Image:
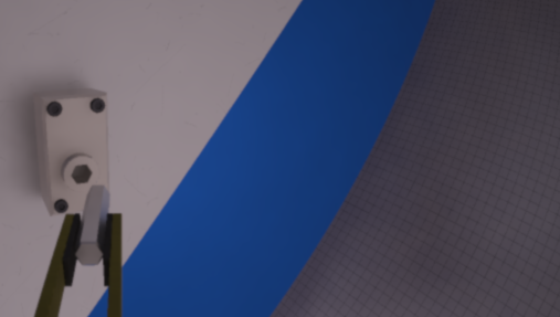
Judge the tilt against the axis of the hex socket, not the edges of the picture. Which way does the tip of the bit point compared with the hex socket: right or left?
Right
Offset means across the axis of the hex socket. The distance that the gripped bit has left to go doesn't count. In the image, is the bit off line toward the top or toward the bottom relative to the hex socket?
Toward the bottom
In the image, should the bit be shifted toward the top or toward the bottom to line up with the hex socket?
Toward the top
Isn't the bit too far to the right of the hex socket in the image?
Yes
